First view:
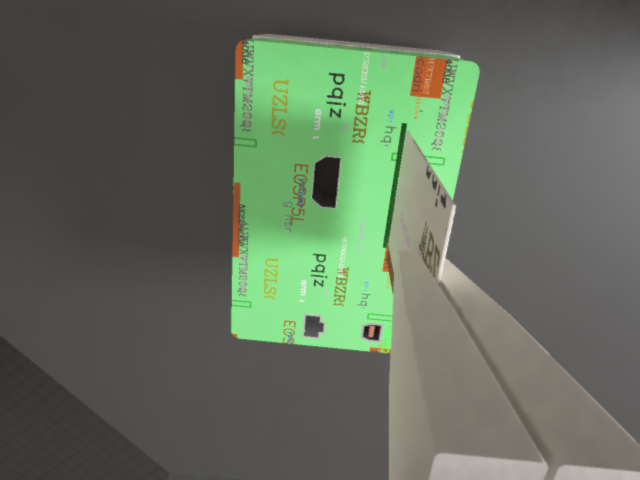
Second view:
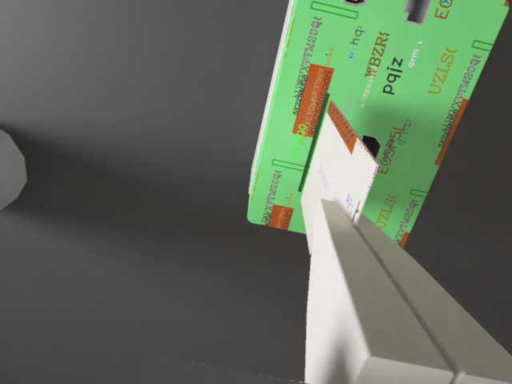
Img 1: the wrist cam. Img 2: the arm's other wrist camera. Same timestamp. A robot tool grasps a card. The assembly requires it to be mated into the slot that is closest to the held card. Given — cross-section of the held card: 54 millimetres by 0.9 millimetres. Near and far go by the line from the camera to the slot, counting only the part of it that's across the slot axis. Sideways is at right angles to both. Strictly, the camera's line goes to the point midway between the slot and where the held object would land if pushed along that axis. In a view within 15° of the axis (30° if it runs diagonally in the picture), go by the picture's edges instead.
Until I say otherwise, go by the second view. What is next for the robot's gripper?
It's lined up and straight, so guide it straight in.
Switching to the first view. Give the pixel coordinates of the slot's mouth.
(394, 188)
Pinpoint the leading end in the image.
(396, 197)
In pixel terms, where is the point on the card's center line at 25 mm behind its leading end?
(403, 220)
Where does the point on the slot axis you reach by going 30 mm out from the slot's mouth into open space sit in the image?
(402, 214)
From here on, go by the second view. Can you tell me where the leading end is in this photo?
(315, 152)
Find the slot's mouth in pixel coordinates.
(313, 145)
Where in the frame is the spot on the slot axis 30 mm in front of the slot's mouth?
(319, 165)
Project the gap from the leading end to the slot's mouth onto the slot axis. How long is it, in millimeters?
11.7 mm
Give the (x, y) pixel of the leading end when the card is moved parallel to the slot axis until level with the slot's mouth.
(313, 145)
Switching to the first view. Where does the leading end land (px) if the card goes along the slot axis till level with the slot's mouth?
(394, 188)
